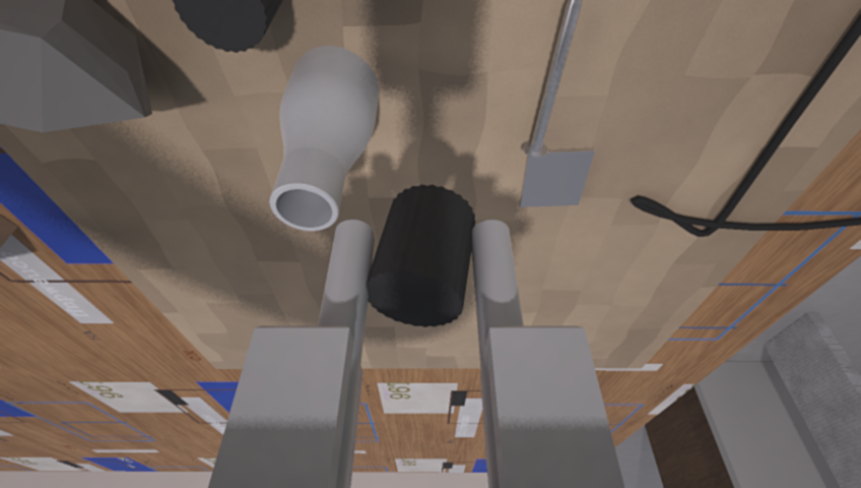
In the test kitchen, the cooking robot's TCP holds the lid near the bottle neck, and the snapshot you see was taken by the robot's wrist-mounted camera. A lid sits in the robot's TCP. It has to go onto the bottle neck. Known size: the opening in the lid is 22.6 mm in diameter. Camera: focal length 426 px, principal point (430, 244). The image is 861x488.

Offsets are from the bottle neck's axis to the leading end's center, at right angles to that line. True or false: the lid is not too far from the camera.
True
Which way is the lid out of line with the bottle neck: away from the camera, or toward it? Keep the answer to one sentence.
It is out of line toward the camera.
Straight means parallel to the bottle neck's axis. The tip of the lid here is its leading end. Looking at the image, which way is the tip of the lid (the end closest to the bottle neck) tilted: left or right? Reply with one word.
right
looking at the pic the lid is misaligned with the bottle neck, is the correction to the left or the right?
to the left
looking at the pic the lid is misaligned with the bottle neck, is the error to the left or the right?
to the right
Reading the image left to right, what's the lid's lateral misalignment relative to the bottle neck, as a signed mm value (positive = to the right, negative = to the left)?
+40 mm
